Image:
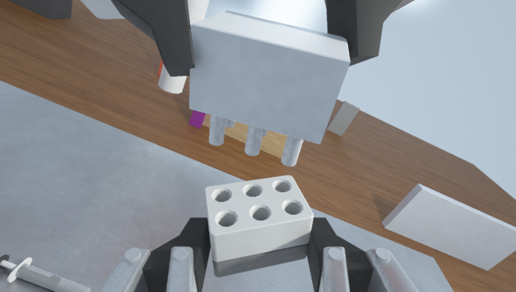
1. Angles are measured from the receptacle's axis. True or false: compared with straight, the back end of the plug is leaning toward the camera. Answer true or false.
true

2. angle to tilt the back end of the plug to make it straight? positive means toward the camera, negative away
-3°

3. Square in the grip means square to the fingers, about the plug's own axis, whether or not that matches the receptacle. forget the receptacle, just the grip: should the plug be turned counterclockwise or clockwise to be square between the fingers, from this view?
counterclockwise

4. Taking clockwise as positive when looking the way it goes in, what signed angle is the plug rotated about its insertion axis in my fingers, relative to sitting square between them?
28°

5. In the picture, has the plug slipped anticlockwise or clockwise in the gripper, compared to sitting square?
clockwise

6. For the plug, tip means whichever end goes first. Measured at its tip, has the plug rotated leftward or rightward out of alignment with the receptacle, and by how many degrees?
Leftward, 8°

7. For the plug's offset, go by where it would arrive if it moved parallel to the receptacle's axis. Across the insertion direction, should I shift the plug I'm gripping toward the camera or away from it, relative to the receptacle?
I should shift it toward the camera.

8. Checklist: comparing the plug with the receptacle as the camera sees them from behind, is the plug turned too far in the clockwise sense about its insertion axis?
Yes

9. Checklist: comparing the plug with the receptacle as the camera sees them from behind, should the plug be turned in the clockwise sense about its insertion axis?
No
